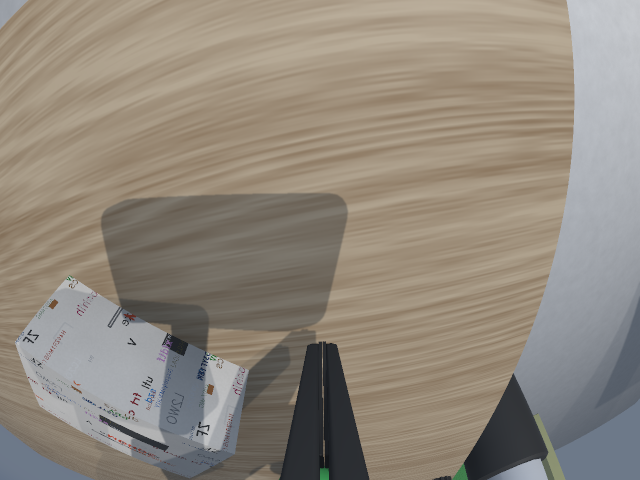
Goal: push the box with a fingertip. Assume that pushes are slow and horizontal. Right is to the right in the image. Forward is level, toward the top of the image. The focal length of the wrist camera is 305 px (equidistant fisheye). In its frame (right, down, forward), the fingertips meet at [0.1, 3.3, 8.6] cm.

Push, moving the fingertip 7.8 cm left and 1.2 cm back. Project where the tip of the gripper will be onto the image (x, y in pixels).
[115, 355]

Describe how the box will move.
It slides, and turns counterclockwise by about 20° (seen from above).

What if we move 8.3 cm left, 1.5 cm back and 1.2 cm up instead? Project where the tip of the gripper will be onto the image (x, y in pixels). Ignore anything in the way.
[97, 381]

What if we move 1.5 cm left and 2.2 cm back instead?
[278, 390]
